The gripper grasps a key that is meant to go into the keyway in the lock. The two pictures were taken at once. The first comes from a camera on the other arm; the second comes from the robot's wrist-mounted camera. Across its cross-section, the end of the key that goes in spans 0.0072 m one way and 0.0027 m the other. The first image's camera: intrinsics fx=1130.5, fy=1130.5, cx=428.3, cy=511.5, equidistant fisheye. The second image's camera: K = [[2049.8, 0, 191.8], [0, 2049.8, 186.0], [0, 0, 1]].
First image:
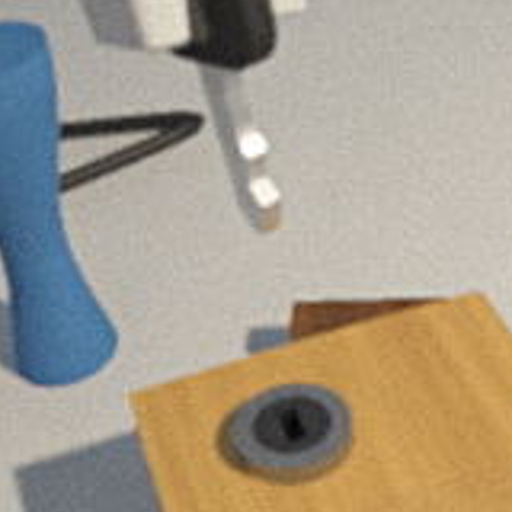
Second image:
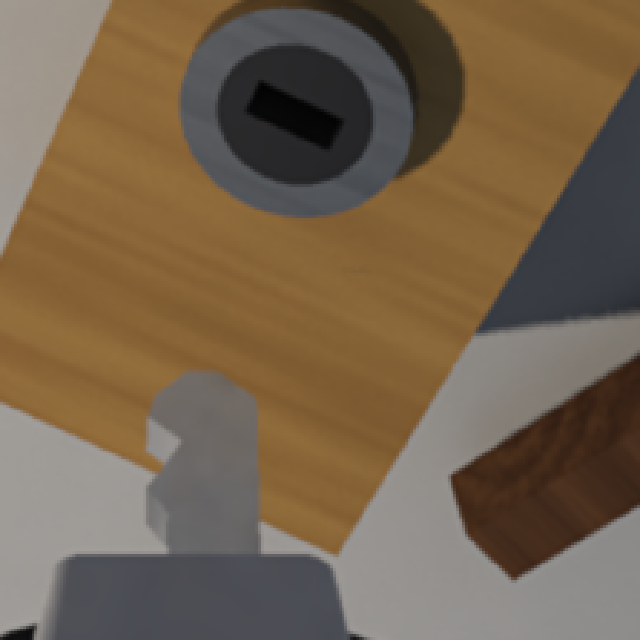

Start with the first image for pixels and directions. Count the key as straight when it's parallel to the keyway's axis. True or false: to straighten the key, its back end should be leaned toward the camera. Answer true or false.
true
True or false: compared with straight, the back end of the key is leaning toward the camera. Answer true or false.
false
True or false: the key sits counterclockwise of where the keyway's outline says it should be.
True.
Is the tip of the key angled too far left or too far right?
Too far right
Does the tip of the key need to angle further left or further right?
Further left
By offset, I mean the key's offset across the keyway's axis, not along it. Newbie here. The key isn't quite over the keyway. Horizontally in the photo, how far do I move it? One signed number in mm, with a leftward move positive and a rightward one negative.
+1 mm
